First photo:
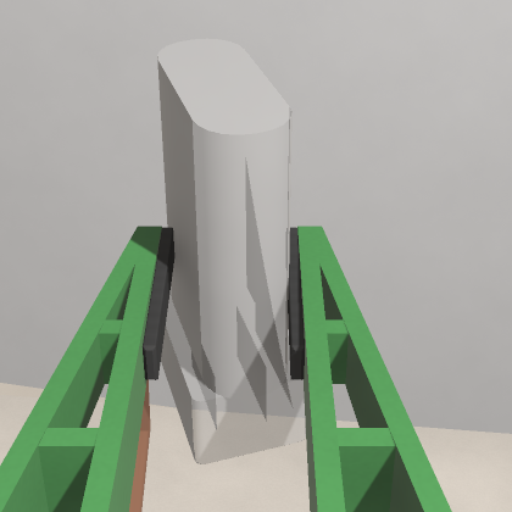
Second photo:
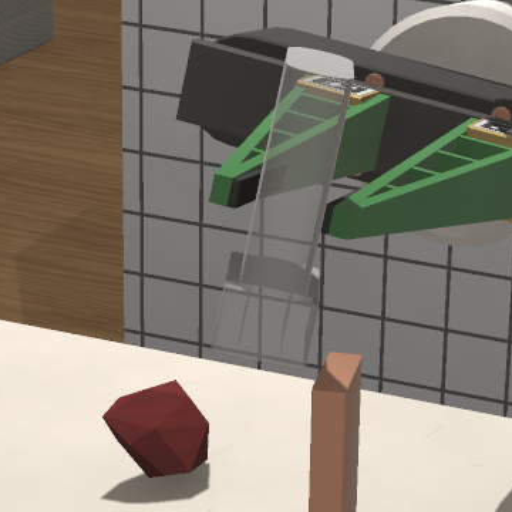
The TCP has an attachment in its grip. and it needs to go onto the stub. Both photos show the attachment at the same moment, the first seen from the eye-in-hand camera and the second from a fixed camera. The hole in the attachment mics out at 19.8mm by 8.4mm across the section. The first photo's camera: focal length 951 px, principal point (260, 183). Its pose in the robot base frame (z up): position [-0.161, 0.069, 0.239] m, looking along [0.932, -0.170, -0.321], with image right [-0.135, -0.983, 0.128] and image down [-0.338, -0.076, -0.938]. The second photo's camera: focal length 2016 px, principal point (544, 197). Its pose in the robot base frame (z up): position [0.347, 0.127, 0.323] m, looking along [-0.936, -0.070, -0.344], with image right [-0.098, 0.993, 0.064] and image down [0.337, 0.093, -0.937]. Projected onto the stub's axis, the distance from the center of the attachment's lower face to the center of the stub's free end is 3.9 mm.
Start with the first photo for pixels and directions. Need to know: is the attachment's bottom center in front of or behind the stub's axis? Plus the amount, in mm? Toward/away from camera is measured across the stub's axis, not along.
1 mm in front
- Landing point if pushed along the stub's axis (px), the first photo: (224, 411)
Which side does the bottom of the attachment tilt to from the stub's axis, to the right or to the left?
Right
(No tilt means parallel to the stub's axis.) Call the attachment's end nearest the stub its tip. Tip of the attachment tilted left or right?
Right
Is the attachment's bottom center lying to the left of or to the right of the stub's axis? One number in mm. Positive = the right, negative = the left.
17
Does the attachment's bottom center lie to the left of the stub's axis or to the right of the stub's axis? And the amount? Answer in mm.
17 mm right
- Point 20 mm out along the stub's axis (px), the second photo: (340, 280)
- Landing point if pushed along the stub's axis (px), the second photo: (259, 358)
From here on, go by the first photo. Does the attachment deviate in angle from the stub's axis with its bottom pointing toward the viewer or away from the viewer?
Away
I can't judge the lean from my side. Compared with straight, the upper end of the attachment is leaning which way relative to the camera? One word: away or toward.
toward
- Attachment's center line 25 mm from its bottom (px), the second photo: (285, 222)
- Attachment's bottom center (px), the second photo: (260, 340)
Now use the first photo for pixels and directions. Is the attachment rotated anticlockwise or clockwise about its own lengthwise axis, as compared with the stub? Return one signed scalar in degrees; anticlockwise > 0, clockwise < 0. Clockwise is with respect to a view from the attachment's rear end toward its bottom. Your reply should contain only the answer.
10.5
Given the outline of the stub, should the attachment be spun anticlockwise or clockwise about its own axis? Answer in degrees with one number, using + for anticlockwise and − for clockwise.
-10.5
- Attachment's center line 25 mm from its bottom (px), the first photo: (224, 273)
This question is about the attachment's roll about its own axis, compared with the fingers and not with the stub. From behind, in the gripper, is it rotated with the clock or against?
against
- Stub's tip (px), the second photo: (337, 372)
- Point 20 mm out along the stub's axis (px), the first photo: (139, 295)
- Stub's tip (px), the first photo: (129, 399)
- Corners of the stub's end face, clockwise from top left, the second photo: (329, 351), (362, 355), (345, 393), (311, 389)
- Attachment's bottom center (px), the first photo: (227, 391)
